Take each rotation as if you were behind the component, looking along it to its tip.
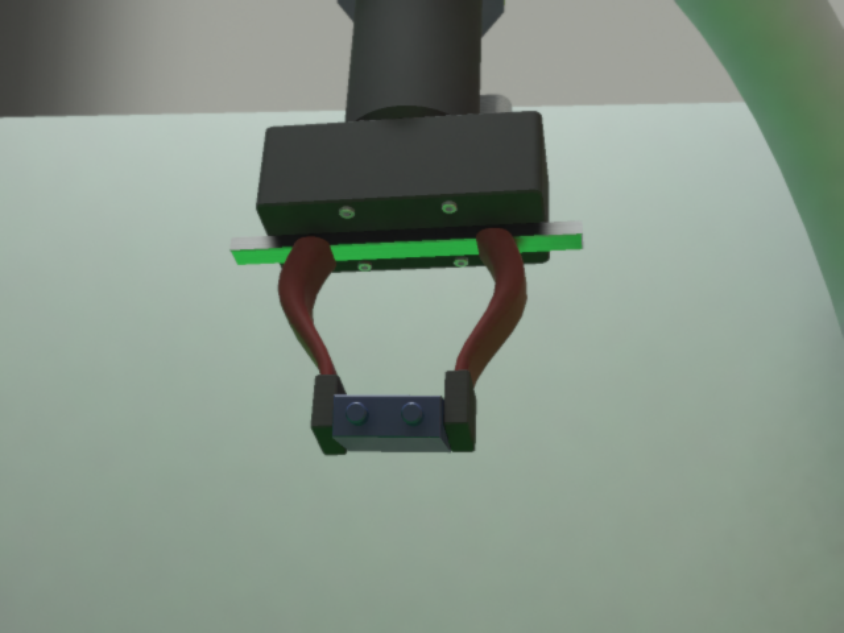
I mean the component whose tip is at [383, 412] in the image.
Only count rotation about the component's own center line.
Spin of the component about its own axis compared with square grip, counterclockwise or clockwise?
counterclockwise
